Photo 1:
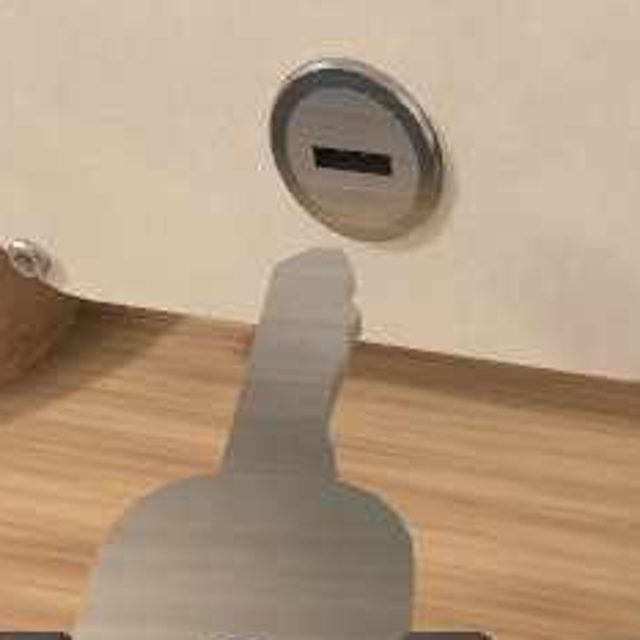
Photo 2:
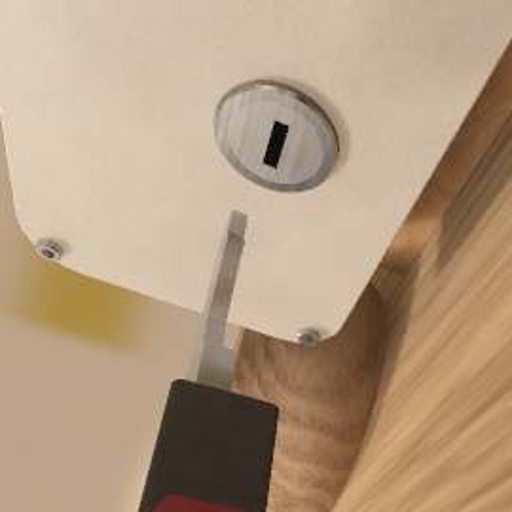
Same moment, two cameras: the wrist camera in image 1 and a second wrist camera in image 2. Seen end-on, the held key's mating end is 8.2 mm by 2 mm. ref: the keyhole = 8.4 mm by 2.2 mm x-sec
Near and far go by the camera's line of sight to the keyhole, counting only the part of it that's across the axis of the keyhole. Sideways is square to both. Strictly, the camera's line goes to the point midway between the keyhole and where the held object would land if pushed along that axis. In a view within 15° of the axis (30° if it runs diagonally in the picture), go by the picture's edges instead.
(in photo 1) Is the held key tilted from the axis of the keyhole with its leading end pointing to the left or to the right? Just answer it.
Left

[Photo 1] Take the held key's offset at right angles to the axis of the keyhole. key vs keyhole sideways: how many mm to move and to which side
3.1 mm, left

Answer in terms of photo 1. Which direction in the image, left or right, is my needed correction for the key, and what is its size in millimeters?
Left, 3.1 mm

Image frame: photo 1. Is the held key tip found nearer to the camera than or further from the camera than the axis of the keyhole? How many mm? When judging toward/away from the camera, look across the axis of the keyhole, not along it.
Nearer, 5.4 mm

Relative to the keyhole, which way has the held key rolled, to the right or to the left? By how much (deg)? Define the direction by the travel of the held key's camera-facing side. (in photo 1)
Right, 5 degrees

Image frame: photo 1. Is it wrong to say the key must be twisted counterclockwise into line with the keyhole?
No
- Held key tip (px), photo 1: (329, 258)
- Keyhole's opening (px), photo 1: (352, 161)
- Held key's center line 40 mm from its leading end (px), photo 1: (250, 626)
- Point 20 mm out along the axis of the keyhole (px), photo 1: (277, 267)
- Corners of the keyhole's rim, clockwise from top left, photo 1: (312, 145), (390, 155), (393, 176), (316, 167)
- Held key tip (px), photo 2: (237, 219)
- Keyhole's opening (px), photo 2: (275, 145)
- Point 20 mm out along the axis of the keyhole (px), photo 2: (247, 248)
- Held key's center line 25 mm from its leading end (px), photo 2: (205, 359)
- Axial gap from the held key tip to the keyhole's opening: 20.9 mm
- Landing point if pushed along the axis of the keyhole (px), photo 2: (268, 107)
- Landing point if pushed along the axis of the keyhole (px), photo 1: (403, 144)
